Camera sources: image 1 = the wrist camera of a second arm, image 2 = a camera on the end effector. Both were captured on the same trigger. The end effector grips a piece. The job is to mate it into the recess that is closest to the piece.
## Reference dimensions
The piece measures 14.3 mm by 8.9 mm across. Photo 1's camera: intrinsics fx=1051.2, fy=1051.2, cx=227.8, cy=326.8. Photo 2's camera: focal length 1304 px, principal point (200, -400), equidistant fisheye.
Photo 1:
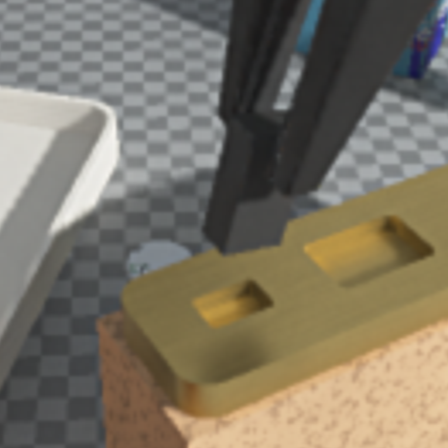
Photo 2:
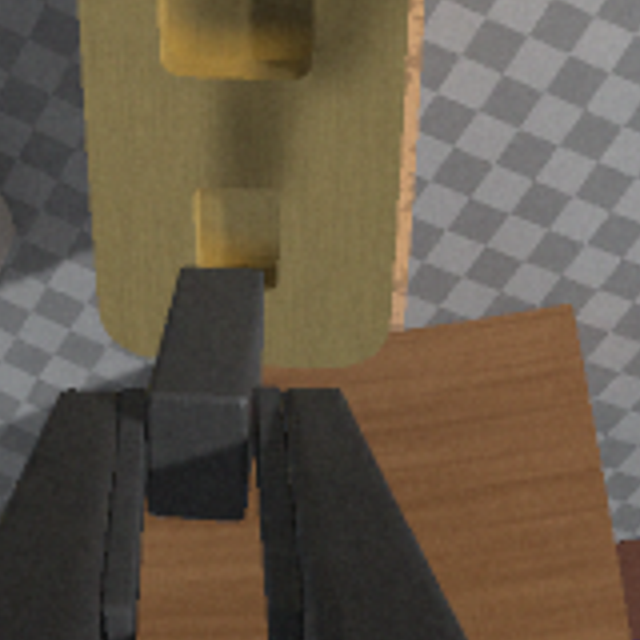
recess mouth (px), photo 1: (233, 302)
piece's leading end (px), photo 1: (240, 239)
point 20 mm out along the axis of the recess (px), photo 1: (237, 227)
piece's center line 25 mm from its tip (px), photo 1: (271, 128)
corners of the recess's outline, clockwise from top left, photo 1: (190, 301), (251, 277), (276, 304), (214, 329)
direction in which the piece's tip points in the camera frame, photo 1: [-0.22, 0.76, 0.62]
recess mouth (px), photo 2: (237, 240)
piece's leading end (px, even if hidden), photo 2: (221, 323)
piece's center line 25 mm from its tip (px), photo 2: (197, 454)
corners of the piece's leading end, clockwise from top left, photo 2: (184, 268), (259, 271), (257, 377), (183, 373)
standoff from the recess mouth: 16.5 mm
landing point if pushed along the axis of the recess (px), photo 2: (236, 234)
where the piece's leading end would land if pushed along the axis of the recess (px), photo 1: (237, 301)

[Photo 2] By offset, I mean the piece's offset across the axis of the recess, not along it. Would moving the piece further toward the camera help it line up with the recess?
No

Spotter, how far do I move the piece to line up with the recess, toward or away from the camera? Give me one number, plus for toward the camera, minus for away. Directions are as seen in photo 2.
-1.0 mm

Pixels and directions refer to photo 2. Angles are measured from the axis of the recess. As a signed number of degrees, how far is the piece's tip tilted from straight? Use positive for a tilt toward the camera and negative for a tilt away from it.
-11°

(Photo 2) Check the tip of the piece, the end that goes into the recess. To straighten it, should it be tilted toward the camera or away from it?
Toward the camera
